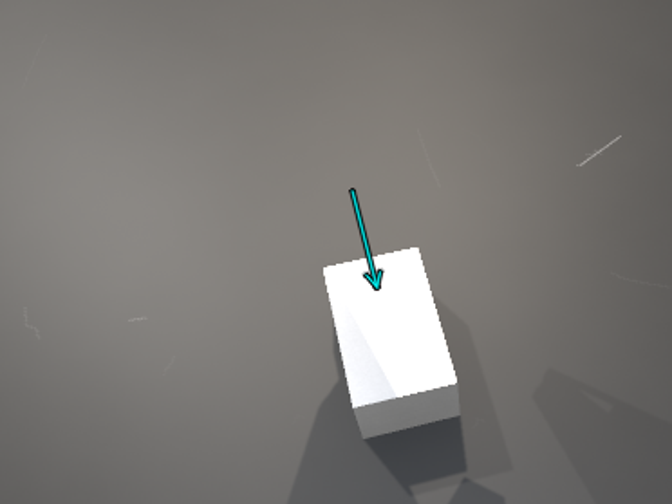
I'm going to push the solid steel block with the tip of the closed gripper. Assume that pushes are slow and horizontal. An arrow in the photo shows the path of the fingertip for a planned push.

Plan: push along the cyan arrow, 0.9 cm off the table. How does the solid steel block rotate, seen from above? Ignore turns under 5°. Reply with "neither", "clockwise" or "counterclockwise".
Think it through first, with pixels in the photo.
The push goes from [352, 190] to [376, 287].
In the photo, it goes mostly down.
The center of mass is at [391, 340].
The push's line passes through the center of mass.
Pushing down, through the center of mass, slides it with almost no turn.
Answer: neither
